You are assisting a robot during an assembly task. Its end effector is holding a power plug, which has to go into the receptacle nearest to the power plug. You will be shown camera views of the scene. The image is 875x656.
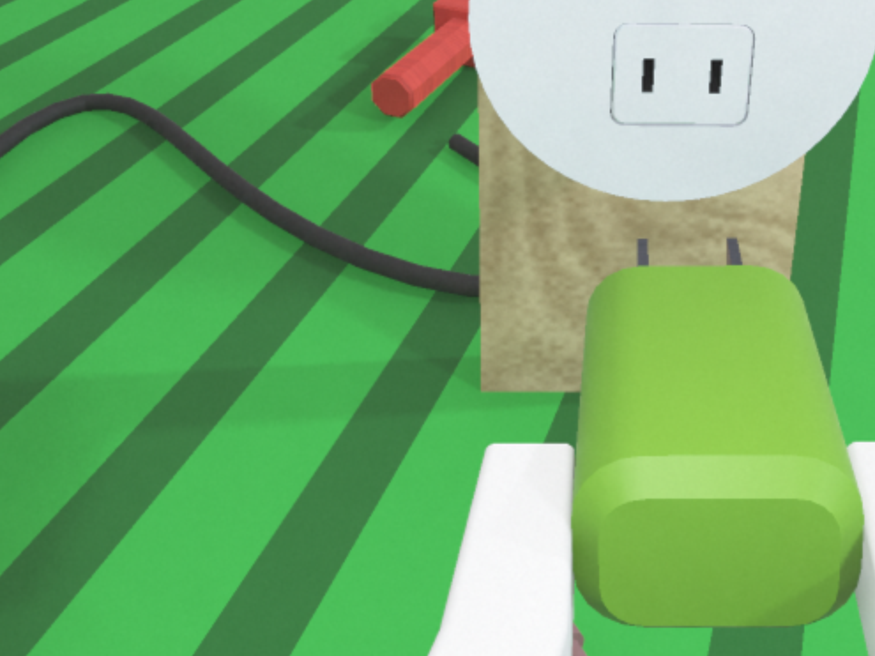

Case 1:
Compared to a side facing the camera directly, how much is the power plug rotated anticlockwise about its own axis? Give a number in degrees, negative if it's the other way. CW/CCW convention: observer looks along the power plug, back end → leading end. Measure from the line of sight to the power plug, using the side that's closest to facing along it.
-6

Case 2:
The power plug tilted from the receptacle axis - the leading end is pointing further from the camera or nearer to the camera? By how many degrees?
Further, 8°

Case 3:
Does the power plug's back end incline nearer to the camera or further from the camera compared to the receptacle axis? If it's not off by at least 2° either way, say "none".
Nearer

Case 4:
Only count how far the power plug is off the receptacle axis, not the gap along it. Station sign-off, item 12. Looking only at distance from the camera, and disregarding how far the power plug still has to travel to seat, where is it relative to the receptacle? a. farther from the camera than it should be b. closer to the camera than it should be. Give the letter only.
a

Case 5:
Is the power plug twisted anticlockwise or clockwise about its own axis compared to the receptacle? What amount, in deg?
Anticlockwise, 3°

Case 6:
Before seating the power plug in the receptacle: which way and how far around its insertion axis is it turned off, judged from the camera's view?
counterclockwise 3°

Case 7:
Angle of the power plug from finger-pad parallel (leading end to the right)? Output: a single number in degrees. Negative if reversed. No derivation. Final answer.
1

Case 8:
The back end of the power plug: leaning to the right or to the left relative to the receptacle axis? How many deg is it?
Left, 2°

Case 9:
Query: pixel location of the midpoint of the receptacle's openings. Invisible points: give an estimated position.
(681, 75)

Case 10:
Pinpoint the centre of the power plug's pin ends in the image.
(686, 257)

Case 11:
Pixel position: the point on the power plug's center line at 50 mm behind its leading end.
(710, 485)

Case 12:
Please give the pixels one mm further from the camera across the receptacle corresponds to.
4.8

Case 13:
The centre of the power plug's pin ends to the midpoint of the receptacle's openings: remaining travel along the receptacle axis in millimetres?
54.4 mm

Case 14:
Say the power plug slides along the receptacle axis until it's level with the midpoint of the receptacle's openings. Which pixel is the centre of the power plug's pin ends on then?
(654, 92)

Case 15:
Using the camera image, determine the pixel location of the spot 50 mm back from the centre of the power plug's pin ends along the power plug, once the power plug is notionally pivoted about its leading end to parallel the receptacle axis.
(741, 535)

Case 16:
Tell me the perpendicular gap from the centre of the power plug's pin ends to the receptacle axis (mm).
6.0 mm
